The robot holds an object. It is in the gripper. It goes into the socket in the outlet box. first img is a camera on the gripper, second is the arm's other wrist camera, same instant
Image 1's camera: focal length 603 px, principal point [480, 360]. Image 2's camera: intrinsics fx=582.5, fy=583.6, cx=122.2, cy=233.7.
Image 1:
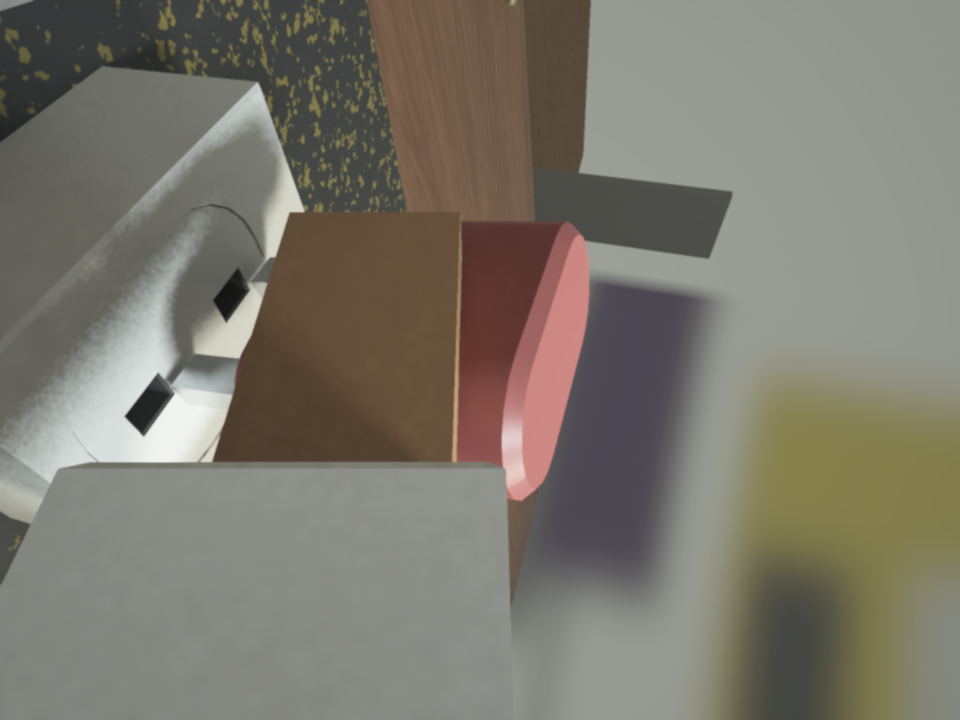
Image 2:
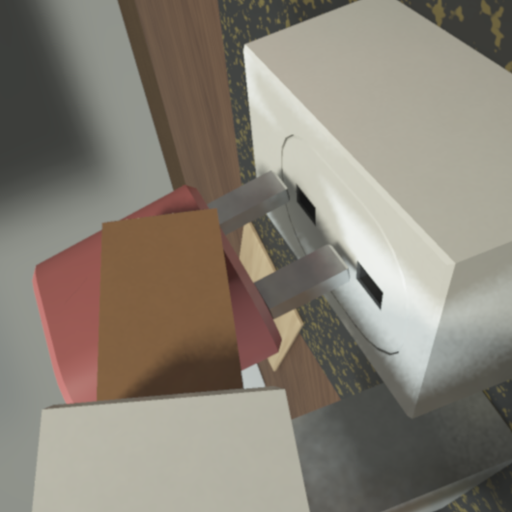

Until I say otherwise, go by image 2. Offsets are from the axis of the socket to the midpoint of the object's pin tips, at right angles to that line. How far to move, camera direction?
2.6 mm toward the camera.

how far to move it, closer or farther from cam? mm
closer, 2.6 mm

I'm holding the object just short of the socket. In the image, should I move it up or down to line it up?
down

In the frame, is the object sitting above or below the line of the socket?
Above

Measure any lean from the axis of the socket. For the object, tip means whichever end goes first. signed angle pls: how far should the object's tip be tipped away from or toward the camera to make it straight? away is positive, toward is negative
+8°

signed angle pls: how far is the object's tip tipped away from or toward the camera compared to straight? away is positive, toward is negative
-8°

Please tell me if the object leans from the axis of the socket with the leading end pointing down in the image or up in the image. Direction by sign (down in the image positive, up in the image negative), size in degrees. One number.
-6

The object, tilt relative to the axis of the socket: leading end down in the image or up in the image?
Up

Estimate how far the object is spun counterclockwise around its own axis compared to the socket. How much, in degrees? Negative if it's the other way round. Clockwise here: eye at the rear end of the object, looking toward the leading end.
-1

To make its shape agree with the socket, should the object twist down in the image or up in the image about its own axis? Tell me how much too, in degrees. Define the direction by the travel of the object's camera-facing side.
Up, 1°
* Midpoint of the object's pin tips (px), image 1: [228, 324]
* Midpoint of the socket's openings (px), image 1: [194, 346]
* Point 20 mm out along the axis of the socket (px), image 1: [312, 371]
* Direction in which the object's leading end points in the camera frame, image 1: [-0.93, -0.09, 0.35]
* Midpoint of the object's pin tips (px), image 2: [309, 220]
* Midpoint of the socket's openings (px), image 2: [335, 241]
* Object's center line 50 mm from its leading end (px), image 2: [80, 339]
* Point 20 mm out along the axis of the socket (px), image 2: [234, 281]
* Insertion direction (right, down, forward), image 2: [0.93, -0.36, 0.02]
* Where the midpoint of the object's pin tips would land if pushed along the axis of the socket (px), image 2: [318, 216]
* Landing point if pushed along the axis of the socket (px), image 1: [218, 322]

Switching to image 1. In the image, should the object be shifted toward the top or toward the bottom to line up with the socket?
Toward the bottom

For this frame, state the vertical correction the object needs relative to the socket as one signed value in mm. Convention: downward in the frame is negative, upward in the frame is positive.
-4.3 mm
